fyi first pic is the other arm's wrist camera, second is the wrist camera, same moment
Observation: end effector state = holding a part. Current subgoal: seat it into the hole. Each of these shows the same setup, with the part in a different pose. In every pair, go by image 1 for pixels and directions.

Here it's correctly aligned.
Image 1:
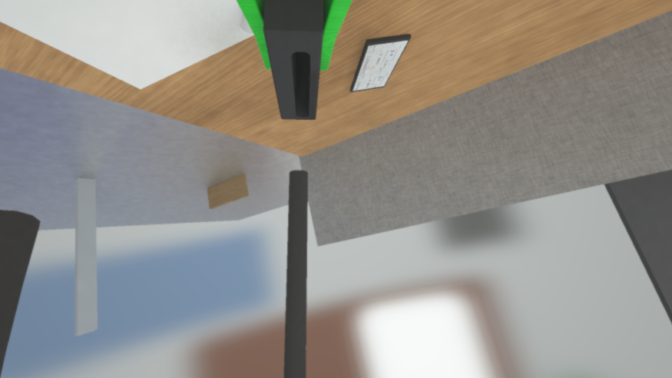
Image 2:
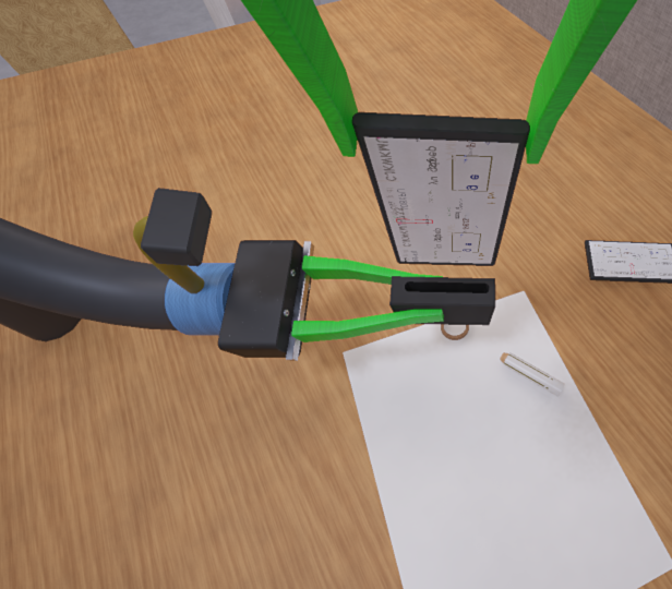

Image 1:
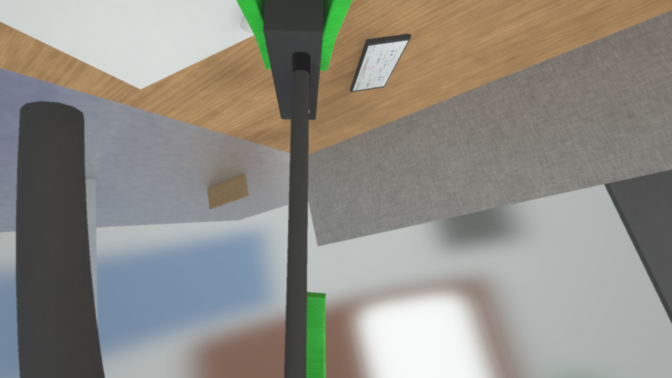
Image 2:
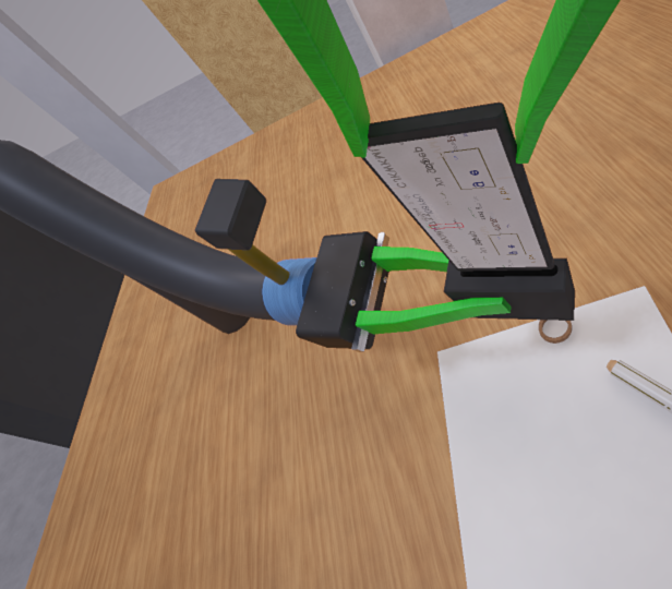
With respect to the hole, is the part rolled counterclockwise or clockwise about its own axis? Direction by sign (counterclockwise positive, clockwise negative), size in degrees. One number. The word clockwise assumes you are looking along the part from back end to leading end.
0
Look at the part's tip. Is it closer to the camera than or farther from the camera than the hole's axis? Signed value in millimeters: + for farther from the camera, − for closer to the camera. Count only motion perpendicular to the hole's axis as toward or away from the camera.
0
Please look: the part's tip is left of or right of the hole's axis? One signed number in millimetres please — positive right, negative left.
0
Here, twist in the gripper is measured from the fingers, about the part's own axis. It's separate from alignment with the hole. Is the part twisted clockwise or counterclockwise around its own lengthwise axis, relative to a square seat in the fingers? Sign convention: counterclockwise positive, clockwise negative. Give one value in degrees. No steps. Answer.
-8
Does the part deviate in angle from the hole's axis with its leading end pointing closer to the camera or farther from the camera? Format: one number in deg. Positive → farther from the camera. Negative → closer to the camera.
0
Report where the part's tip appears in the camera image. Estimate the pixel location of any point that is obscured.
(301, 105)
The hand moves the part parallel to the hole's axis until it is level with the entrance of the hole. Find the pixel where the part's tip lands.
(301, 91)
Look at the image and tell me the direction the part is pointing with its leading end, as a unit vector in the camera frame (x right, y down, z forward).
[0.00, -0.97, 0.24]
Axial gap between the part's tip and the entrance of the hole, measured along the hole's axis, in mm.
9 mm

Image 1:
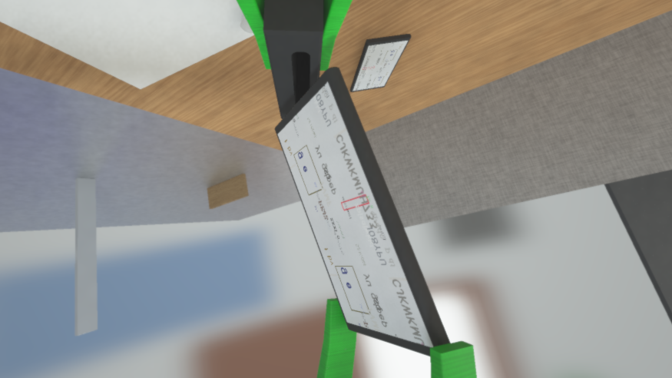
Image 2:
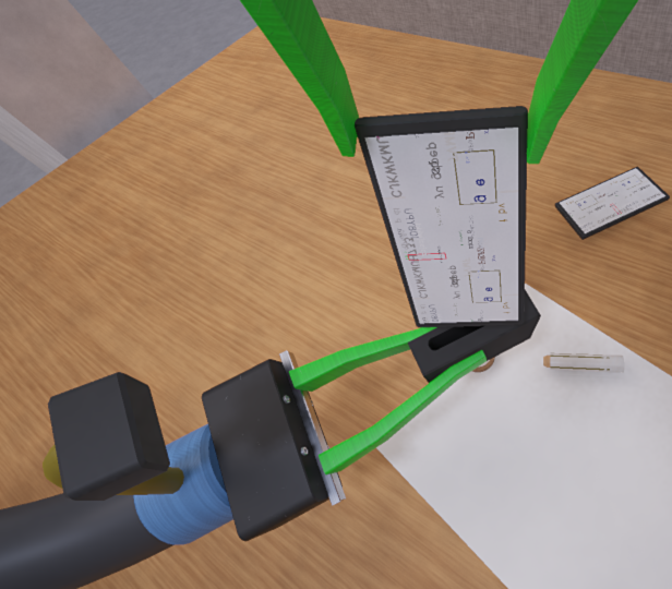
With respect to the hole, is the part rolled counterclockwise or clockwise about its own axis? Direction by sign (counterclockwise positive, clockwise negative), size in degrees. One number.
-28
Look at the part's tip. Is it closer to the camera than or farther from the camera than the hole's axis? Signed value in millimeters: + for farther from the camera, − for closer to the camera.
-5
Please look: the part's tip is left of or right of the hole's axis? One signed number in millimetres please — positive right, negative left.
0
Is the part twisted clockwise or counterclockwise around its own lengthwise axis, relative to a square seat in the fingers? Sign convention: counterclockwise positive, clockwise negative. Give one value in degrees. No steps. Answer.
-2
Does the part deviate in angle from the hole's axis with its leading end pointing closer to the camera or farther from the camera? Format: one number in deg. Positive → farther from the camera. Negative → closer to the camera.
-6
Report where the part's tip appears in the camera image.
(301, 103)
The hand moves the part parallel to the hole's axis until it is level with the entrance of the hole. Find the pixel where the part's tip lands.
(301, 86)
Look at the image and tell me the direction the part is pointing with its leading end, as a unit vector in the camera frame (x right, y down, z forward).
[-0.35, -0.93, 0.11]
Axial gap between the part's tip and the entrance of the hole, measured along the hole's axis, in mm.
10 mm

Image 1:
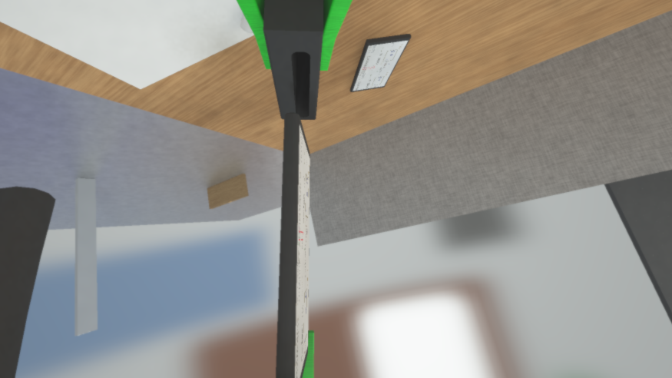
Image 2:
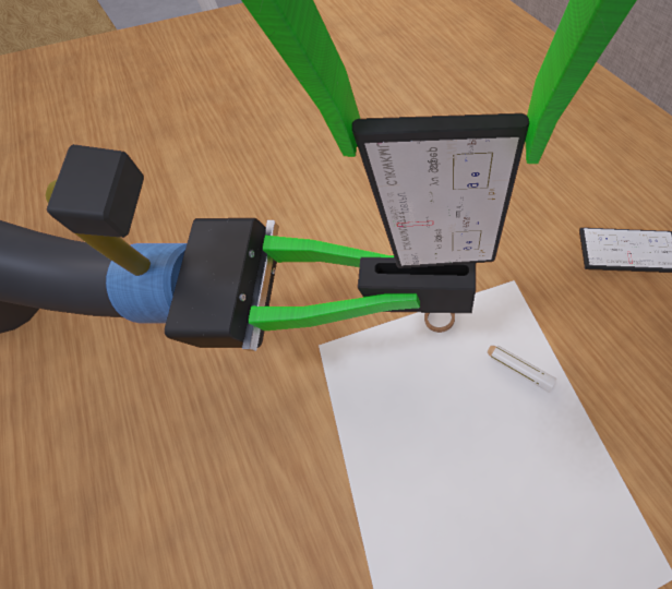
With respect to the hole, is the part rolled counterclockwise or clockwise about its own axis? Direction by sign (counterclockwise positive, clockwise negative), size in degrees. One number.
6
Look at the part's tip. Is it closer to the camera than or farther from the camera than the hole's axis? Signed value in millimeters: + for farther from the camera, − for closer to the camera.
18
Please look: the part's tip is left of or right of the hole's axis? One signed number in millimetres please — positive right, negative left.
-1
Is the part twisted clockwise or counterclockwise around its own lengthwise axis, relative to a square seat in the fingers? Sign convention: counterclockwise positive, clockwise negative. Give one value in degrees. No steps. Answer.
6
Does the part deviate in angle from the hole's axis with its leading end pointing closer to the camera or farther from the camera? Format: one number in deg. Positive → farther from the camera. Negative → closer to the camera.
0
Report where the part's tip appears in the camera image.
(299, 136)
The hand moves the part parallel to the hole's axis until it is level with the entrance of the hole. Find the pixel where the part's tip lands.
(299, 106)
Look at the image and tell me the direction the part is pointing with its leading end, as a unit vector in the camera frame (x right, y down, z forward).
[0.00, -0.97, 0.24]
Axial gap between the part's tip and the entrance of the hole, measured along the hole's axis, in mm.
20 mm

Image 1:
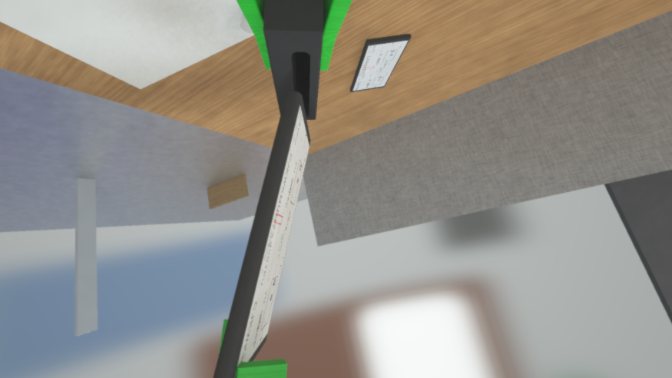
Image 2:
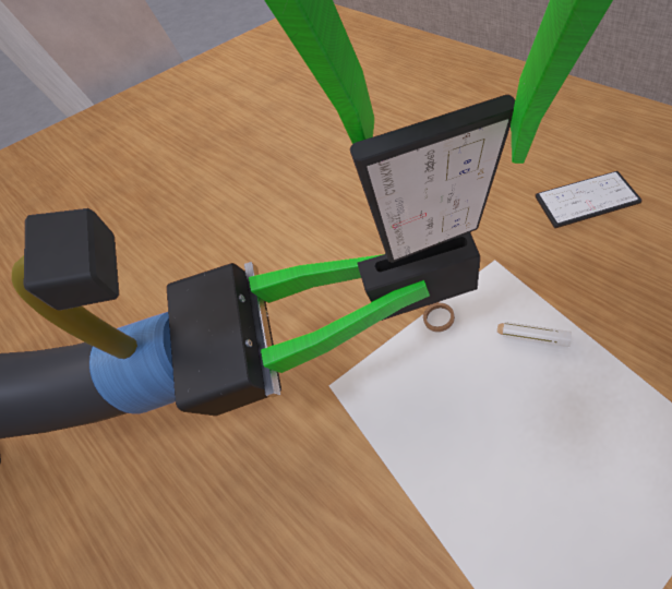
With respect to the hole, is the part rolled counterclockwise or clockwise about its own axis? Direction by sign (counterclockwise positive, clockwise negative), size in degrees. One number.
5
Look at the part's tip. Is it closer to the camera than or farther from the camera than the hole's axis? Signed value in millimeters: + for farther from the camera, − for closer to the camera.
9
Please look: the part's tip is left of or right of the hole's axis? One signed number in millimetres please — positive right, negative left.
0
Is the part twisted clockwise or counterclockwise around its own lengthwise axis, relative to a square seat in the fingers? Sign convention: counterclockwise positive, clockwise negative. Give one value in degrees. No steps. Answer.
25
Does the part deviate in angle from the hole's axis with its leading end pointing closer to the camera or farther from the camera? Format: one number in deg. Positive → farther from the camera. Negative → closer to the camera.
-1
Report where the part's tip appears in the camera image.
(300, 120)
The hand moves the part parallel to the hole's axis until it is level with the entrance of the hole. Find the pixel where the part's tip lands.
(301, 99)
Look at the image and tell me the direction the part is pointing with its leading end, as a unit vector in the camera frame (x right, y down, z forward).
[0.20, -0.95, 0.23]
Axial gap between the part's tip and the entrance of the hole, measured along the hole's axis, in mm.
13 mm

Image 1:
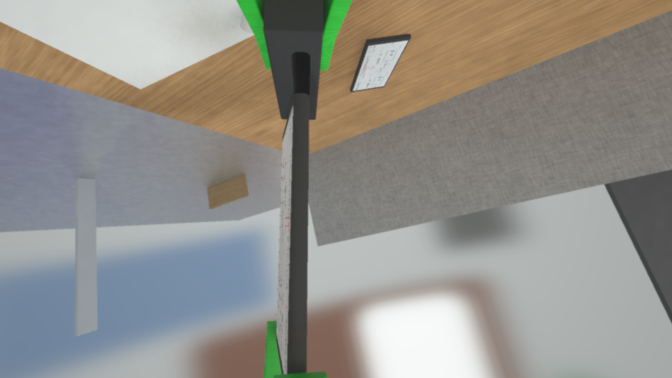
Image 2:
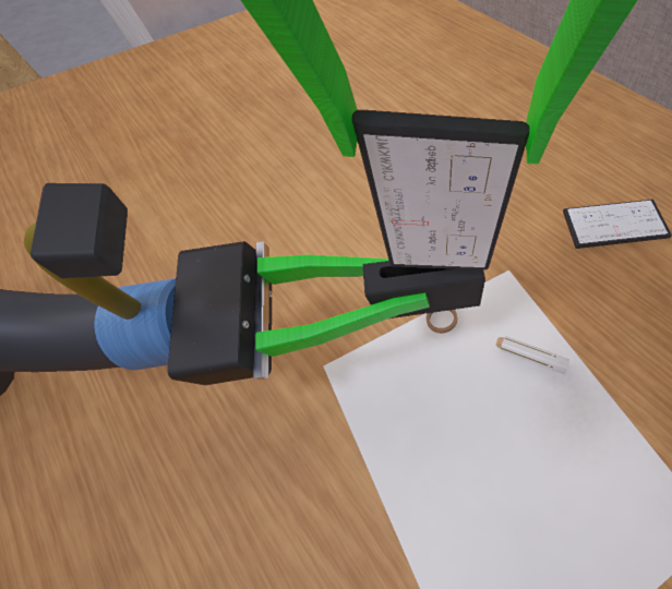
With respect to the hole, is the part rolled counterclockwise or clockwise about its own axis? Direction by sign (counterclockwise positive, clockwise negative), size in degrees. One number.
-9
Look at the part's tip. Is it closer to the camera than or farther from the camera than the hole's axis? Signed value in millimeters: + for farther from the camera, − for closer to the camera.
8
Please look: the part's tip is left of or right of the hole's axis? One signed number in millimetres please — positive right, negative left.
-4
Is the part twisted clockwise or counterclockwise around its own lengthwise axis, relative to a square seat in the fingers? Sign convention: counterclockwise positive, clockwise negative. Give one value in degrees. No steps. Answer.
0
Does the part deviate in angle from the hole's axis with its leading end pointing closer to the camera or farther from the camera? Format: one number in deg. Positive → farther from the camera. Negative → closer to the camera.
-2
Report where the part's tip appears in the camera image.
(293, 119)
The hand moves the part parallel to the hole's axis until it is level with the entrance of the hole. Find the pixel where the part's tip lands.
(294, 98)
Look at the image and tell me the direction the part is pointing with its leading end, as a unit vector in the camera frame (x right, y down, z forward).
[0.00, -0.98, 0.20]
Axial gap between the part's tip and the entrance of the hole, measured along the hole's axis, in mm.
13 mm
